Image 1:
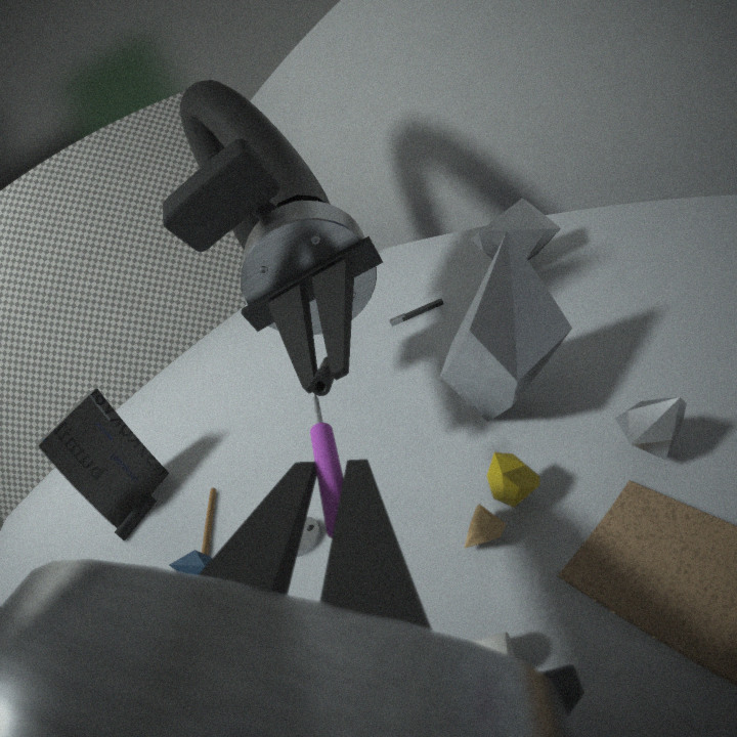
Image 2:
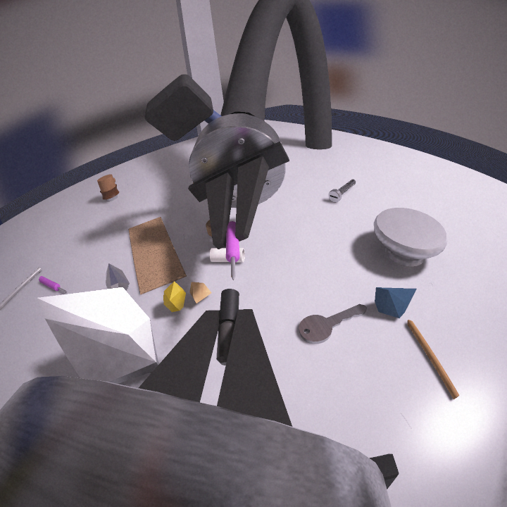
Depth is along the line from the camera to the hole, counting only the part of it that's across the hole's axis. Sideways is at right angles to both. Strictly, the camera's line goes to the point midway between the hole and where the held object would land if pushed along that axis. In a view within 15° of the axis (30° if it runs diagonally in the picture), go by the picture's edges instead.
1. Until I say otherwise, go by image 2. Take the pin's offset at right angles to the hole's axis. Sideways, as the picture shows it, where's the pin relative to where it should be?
Too far right
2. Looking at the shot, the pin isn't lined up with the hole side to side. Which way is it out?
Right
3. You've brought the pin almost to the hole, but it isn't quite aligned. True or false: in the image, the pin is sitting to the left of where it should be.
False
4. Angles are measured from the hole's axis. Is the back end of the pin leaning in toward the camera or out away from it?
away
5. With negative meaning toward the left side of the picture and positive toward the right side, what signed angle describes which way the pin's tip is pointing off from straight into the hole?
+2°
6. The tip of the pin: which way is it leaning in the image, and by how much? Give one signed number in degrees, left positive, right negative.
-2°
